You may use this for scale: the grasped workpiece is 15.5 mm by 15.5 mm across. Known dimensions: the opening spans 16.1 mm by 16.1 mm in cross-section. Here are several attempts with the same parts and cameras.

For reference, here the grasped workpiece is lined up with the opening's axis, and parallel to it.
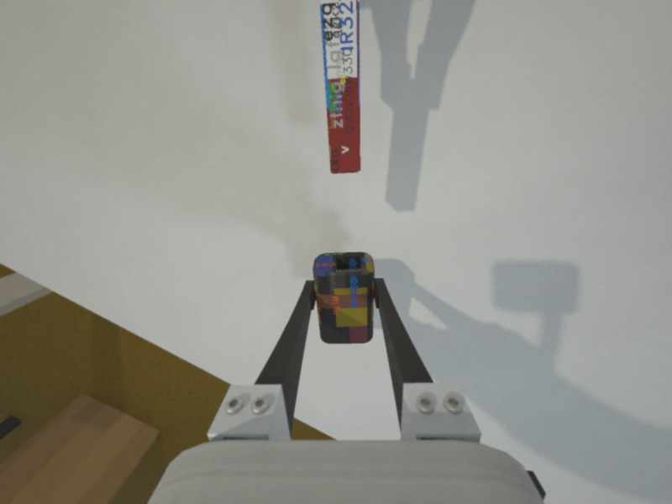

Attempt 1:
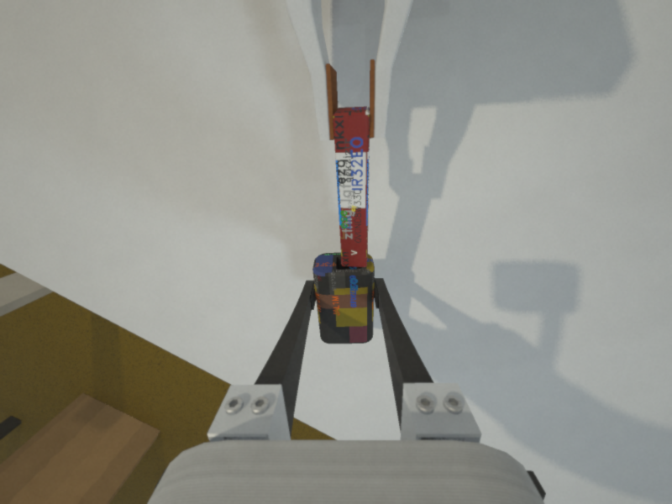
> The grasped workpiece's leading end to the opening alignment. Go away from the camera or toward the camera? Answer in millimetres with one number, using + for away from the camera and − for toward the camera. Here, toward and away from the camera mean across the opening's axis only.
+0.6
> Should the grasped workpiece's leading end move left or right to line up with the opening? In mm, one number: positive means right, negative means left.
-4.0
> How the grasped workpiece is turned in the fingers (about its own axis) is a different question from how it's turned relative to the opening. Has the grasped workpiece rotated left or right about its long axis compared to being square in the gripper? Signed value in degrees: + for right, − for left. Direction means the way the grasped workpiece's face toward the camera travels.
0
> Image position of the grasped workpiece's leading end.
[355, 259]
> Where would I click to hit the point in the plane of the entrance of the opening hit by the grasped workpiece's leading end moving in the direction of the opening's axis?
[355, 262]
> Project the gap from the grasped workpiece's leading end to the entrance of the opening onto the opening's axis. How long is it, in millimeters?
2.3 mm

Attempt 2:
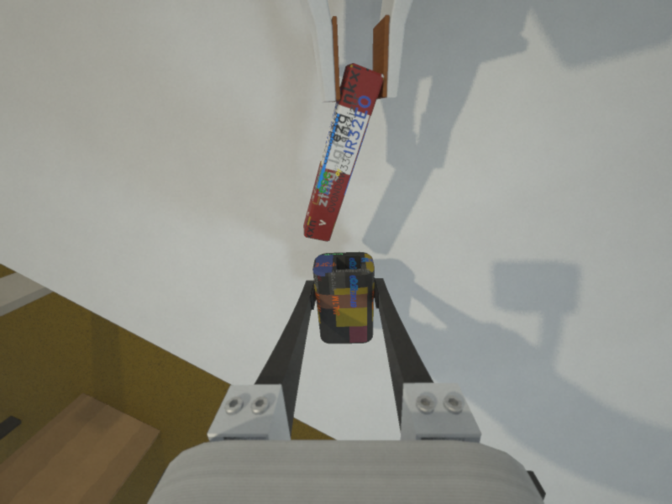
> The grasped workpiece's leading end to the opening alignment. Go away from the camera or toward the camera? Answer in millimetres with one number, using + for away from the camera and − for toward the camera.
+0.5
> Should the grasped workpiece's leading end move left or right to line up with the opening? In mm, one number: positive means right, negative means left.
+19.0
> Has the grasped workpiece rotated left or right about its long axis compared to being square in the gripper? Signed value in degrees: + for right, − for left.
-1
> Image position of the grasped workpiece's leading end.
[315, 233]
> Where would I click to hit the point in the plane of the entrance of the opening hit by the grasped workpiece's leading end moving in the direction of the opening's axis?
[318, 264]
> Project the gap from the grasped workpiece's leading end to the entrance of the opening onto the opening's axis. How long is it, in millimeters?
21.7 mm

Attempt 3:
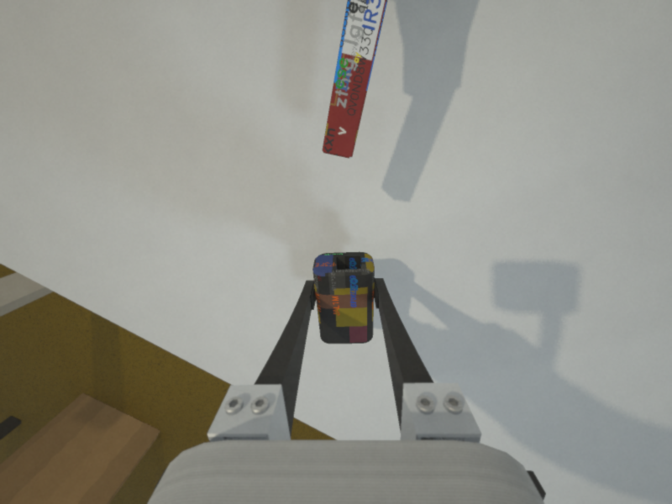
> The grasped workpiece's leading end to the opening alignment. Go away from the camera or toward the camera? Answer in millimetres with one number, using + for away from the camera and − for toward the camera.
-0.5
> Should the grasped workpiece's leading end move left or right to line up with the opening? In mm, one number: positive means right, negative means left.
+4.2
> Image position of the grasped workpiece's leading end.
[336, 153]
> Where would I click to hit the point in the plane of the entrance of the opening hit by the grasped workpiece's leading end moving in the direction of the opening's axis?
[342, 262]
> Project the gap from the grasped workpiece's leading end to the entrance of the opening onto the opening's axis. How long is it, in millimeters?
66.0 mm

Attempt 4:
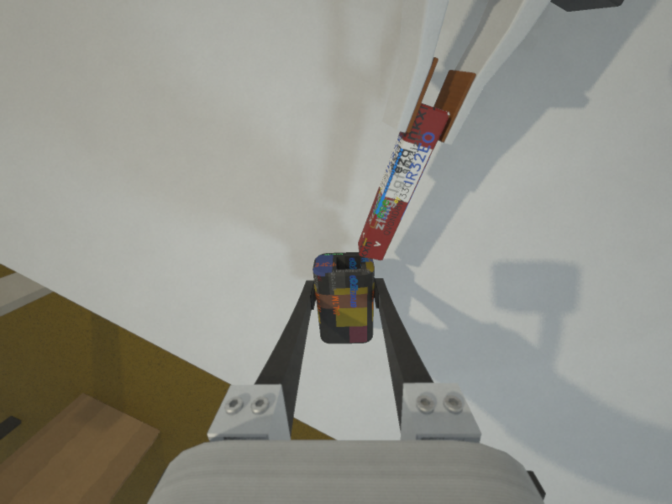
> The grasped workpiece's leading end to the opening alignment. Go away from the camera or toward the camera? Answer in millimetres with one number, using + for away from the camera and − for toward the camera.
-3.3
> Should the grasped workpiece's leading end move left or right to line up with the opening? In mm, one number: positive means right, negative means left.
-13.3
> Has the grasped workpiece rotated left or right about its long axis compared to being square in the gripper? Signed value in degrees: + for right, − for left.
-14
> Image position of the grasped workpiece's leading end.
[369, 252]
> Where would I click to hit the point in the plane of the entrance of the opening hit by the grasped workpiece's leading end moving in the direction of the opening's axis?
[369, 259]
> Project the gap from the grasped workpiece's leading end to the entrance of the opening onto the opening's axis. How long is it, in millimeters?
5.5 mm

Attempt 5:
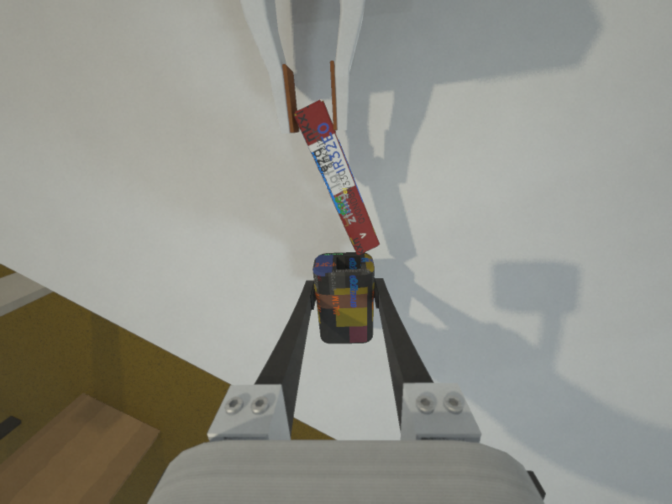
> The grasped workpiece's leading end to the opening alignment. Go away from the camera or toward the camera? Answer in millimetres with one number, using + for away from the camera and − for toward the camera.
-4.9
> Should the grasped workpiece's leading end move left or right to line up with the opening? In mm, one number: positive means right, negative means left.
-11.3
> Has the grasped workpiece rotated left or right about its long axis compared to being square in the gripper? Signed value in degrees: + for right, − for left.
+11
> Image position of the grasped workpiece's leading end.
[366, 246]
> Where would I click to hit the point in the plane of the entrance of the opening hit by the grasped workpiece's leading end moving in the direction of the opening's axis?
[366, 258]
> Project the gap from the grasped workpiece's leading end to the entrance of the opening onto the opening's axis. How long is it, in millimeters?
9.0 mm

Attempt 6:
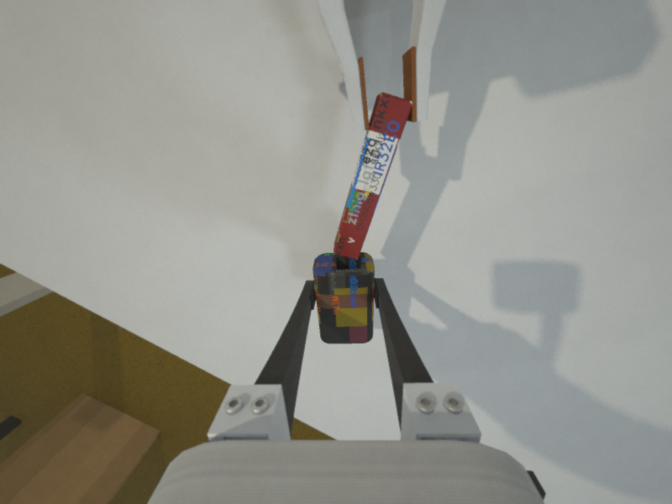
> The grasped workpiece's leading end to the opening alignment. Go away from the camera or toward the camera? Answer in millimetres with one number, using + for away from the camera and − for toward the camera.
+2.1
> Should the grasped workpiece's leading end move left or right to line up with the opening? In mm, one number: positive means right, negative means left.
+1.7
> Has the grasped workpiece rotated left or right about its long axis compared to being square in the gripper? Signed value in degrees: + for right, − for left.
0
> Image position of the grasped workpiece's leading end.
[345, 251]
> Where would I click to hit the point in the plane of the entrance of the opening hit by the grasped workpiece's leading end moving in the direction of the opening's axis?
[346, 264]
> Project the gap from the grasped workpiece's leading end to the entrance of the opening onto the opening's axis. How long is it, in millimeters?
9.3 mm

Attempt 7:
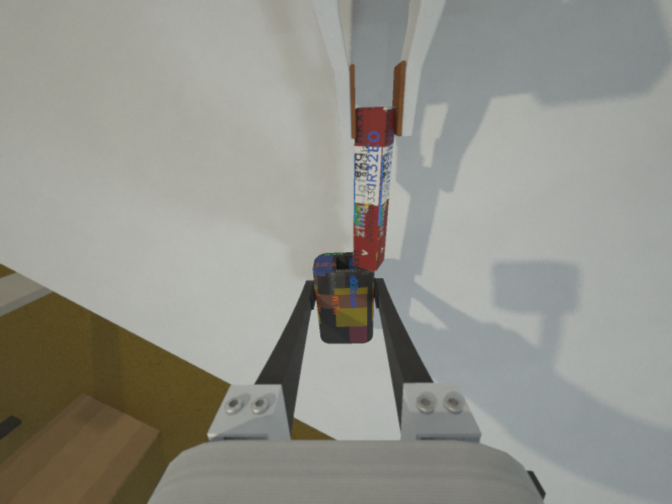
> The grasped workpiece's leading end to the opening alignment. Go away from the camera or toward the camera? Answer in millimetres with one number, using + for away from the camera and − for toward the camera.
+4.4
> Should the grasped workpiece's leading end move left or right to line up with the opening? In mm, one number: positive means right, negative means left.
-12.5
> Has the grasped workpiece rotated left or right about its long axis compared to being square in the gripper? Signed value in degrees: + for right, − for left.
-26
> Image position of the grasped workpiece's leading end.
[368, 263]
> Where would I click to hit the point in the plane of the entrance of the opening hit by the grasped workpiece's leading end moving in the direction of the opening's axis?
[368, 265]
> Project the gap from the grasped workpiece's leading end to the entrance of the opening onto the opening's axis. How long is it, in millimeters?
1.8 mm
